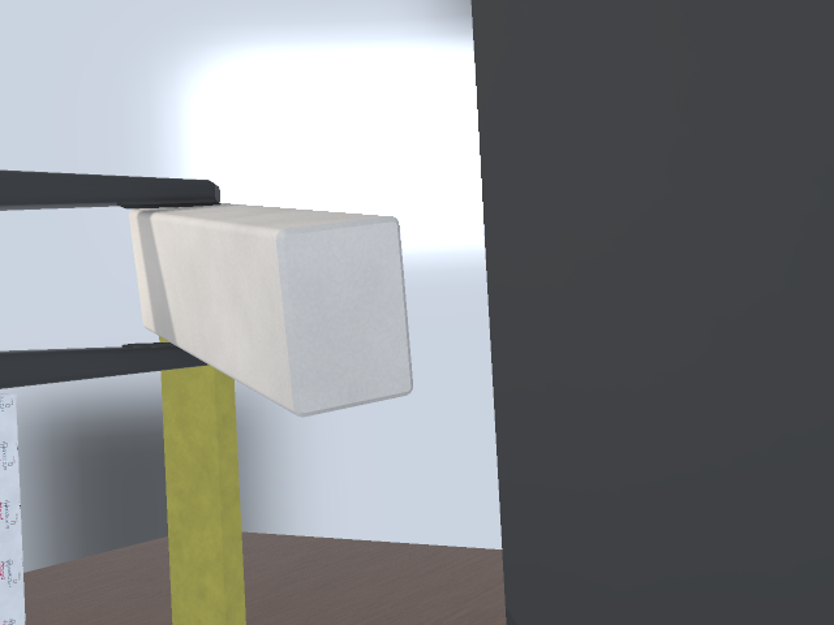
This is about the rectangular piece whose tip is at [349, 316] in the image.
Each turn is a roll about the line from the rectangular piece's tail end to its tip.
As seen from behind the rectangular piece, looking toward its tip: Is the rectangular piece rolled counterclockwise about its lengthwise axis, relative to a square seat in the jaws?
No
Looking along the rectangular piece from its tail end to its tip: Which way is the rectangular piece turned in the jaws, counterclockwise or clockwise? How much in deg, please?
7 deg clockwise
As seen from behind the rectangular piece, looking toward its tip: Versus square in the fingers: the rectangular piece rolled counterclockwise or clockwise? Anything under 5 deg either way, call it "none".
Clockwise
